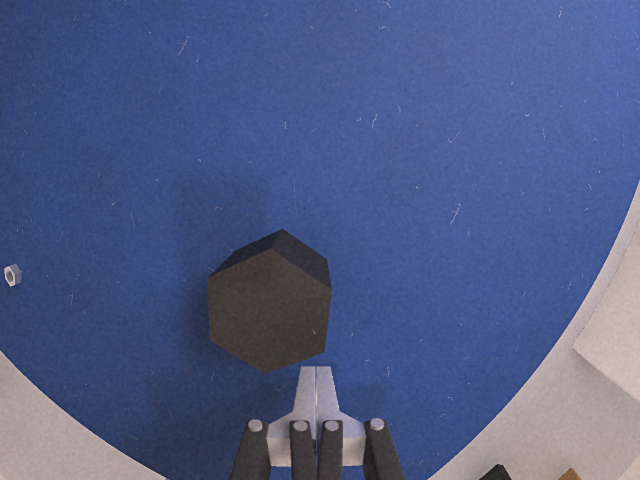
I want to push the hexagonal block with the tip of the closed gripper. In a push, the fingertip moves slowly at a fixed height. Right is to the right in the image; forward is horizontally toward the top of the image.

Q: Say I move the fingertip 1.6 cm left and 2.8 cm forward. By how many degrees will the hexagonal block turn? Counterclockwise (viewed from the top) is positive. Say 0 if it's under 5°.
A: -24

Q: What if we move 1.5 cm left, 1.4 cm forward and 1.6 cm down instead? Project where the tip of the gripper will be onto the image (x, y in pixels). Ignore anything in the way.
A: (283, 337)
